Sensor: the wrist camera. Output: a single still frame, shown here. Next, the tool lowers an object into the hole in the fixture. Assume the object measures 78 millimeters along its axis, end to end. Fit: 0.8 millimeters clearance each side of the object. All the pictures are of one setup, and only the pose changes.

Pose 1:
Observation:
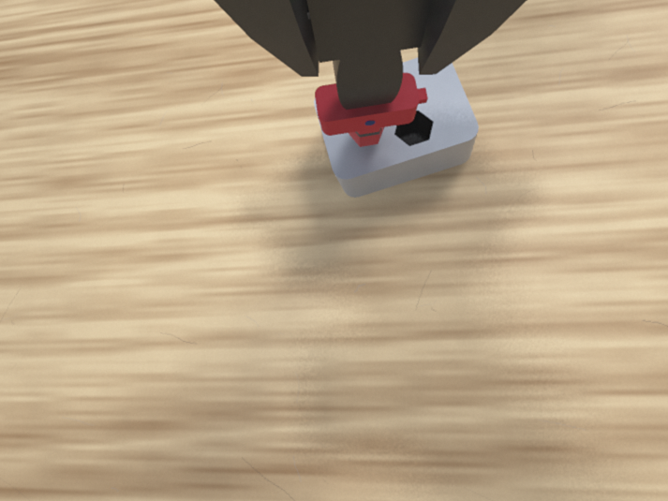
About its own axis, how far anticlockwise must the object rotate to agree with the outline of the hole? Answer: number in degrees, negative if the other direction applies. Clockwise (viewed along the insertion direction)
7
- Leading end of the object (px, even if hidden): [366, 131]

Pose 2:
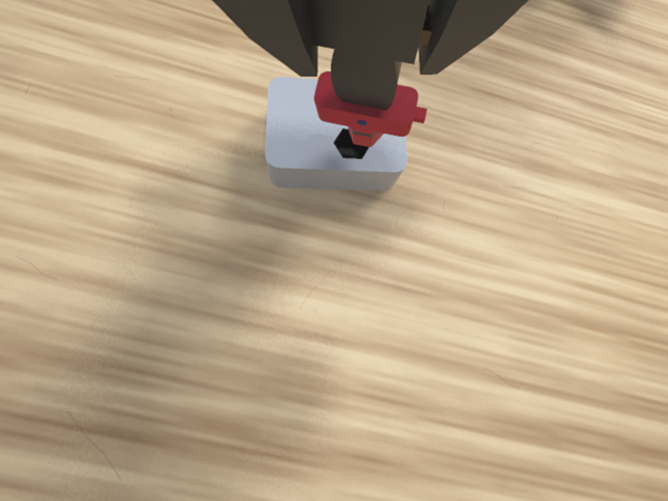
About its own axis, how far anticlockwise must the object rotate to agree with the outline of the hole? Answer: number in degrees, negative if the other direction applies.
13
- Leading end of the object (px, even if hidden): [365, 131]

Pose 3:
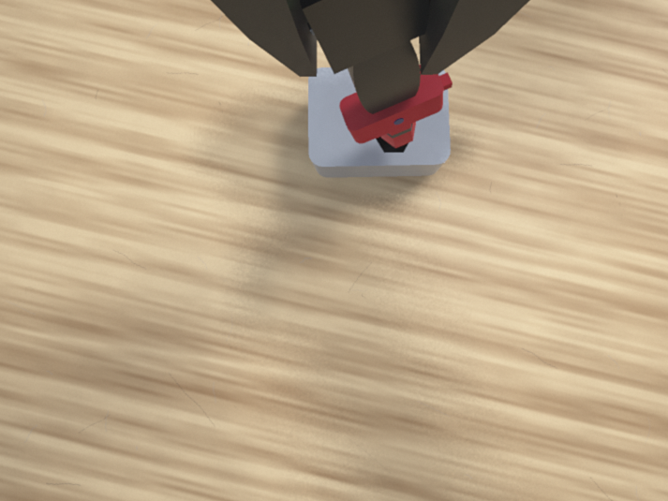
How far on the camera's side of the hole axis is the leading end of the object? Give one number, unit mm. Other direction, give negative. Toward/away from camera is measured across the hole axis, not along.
1
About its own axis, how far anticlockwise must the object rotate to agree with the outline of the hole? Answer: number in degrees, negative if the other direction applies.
-19
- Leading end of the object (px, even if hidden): [398, 131]

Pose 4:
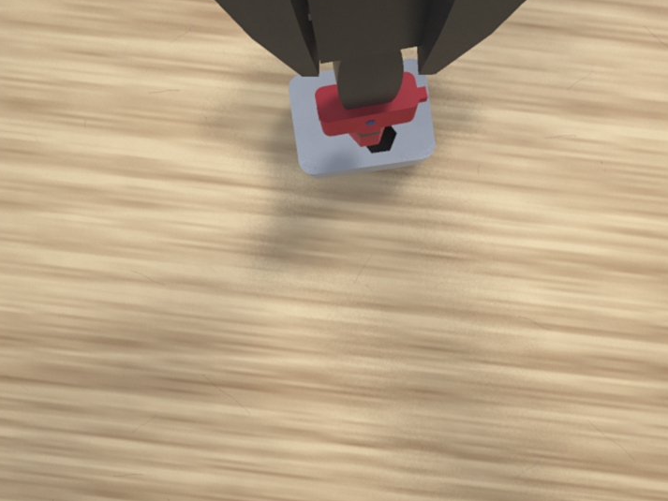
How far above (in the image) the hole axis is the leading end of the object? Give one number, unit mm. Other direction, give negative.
-1
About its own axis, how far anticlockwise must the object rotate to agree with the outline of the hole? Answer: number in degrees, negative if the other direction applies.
-3
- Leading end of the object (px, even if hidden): [366, 131]

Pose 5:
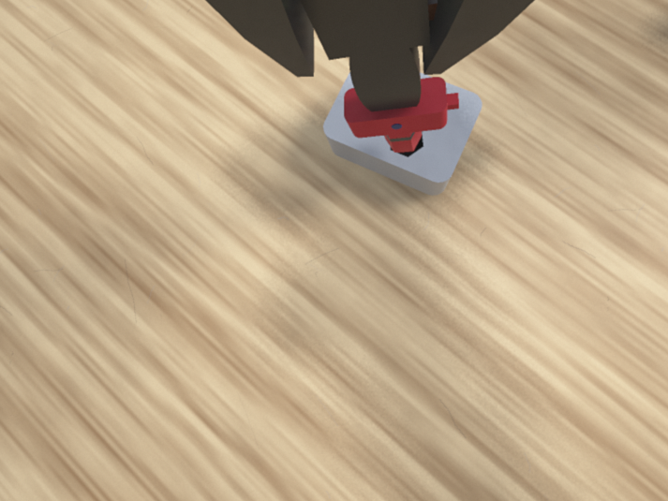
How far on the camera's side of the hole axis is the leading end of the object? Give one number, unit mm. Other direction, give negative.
5
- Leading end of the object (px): [403, 137]

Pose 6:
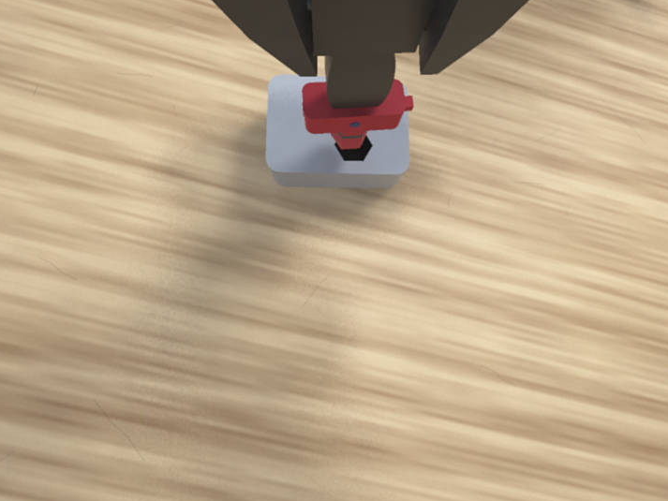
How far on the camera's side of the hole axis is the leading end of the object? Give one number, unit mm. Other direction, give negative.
0
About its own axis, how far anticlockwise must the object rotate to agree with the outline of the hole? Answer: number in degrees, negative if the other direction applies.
-6
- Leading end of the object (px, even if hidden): [348, 134]

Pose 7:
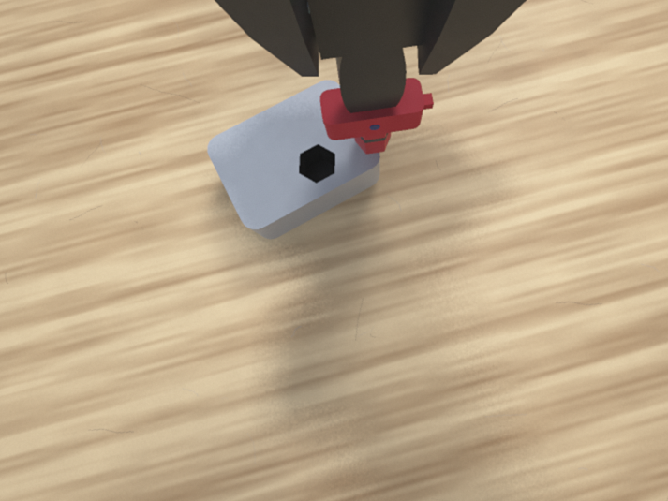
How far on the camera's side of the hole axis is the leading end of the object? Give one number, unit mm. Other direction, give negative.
-5
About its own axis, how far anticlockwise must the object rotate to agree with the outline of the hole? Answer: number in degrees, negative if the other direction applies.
21
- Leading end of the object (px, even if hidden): [372, 139]

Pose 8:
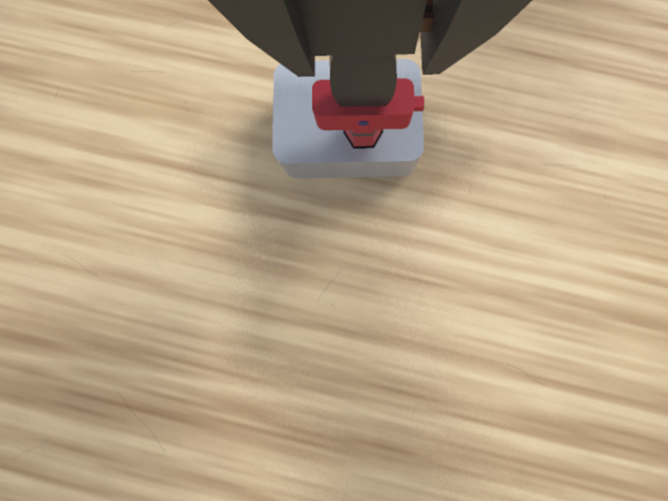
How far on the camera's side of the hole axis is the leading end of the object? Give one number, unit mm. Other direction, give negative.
0
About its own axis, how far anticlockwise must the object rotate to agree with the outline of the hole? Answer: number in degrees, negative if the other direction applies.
0
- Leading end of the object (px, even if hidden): [363, 131]
